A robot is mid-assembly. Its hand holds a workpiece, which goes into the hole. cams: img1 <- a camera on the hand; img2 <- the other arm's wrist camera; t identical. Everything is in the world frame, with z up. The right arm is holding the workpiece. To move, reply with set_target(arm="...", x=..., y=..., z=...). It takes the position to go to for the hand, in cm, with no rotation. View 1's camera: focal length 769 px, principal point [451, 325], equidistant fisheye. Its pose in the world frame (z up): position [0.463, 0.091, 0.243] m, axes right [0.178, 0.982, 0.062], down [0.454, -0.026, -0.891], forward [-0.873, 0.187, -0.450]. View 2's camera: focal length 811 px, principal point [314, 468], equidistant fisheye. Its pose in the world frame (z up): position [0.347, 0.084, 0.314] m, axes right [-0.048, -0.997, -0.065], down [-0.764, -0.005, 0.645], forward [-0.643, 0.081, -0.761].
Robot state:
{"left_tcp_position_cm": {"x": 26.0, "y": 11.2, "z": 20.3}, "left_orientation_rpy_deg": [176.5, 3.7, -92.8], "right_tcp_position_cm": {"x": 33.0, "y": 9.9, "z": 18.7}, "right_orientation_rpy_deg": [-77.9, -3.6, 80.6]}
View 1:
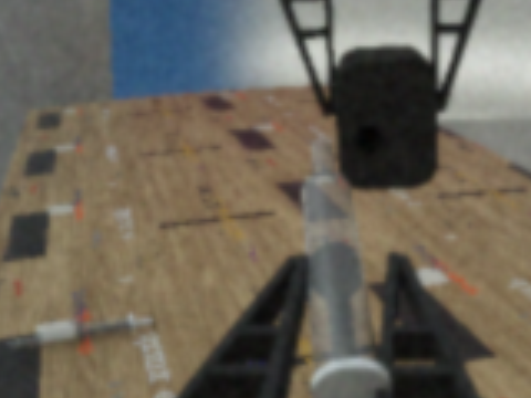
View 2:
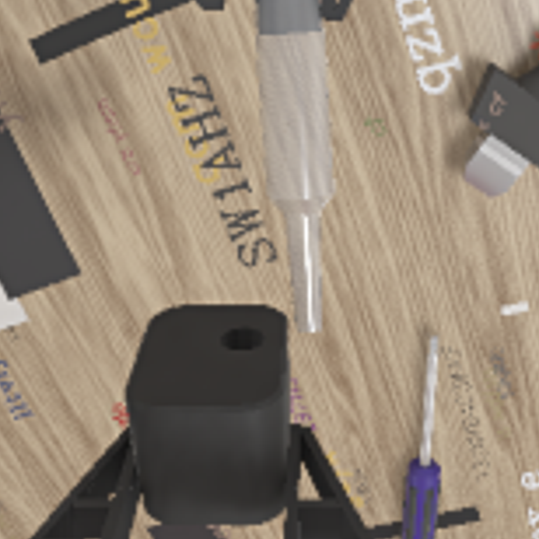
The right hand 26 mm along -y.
set_target(arm="right", x=33.0, y=7.3, z=18.7)
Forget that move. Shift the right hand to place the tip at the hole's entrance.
set_target(arm="right", x=32.9, y=11.0, z=18.8)
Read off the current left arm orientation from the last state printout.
[176.5, 3.7, -92.8]
